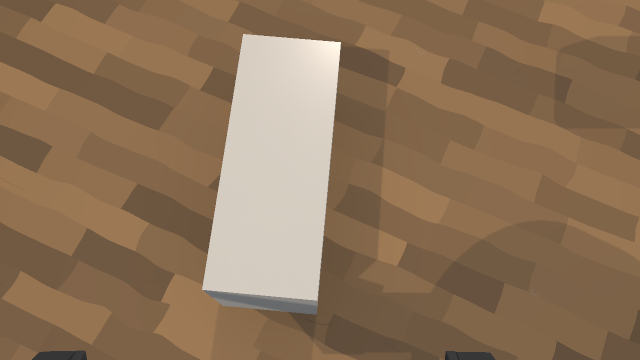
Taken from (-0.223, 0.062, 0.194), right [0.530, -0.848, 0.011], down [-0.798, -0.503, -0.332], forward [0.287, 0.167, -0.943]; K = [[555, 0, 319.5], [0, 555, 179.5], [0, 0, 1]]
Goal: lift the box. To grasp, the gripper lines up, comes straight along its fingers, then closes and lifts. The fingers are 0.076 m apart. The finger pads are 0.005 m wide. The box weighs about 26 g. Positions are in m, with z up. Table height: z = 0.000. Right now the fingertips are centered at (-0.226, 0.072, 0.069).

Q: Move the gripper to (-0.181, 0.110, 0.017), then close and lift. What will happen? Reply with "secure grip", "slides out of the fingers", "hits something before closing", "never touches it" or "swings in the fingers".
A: secure grip

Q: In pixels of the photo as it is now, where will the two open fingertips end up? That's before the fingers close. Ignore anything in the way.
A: (145, 183) and (370, 184)

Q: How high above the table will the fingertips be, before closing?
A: 0.017 m
